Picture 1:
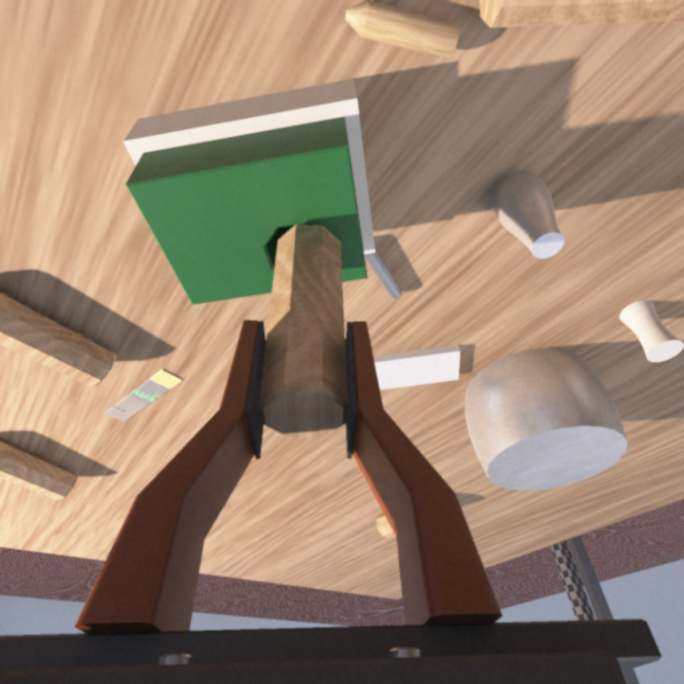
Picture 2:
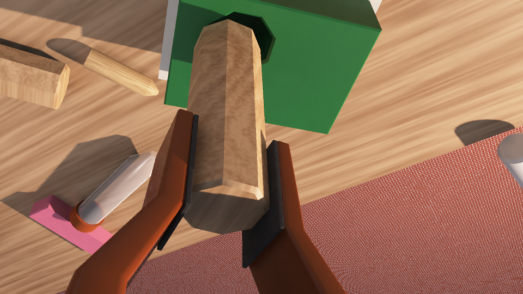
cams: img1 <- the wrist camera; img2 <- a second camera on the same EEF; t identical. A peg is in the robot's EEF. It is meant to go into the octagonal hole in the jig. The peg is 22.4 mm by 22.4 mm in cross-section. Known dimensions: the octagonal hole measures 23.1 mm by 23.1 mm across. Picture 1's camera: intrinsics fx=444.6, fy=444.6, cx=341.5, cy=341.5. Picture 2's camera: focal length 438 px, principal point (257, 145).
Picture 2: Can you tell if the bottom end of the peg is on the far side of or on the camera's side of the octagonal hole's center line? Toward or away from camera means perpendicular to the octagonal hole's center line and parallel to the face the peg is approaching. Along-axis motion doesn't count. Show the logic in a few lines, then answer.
Picture 2: tip at (227, 46), octagonal hole at (239, 43)
Picture 1: tip at (309, 249), octagonal hole at (299, 253)
Let g be the gap along the axis, d the offset away from picture 2's camera, and s the offset to the right in picture 2
s ≈ -4.5 mm
In picture 2 it looks 1.3 mm out along the axis: 0.53 g + 0.85 d + 0.02 s = 1.3
In picture 1 it looks -1.4 mm out along the axis: 0.59 g - 0.73 d + 0.34 s = -1.4
Solving: g = 1.3 mm, d = 0.8 mm
Final answer: Far side
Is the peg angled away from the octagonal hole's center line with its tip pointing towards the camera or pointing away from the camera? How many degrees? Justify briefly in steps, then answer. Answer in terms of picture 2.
If it were straight, the peg would be seen about 32° from end-on
It's seen about 34° from end-on
Its back end leans 34 - 32 = 2° away from the camera, so its tip points towards the camera
Final answer: 2° towards
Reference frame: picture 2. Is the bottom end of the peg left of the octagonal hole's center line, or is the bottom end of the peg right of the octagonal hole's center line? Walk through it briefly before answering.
Tip at (227, 46), octagonal hole at (239, 43)
Gap along the axis ≈ 1.3 mm
Pushed straight in, it lands at (227, 44)
Its miss has a component of 12.1 px left
Scale that way ≈ 2.69 px/mm
Offset = 12.1 / 2.69 = 4.5 mm
Final answer: Left
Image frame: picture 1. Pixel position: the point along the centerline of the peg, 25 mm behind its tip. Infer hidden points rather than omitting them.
(308, 293)
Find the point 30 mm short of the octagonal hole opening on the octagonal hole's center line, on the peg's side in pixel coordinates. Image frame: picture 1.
(298, 307)
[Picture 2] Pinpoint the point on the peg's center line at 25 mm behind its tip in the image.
(226, 89)
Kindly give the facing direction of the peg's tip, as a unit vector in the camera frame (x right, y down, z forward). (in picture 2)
[-0.03, -0.73, 0.69]
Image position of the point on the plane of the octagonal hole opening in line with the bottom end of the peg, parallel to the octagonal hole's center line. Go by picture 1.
(309, 247)
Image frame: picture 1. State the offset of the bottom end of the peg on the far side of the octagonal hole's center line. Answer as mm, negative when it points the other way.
-2.6
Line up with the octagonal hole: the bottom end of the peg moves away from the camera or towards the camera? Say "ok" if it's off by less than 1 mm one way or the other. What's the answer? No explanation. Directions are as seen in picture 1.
Away
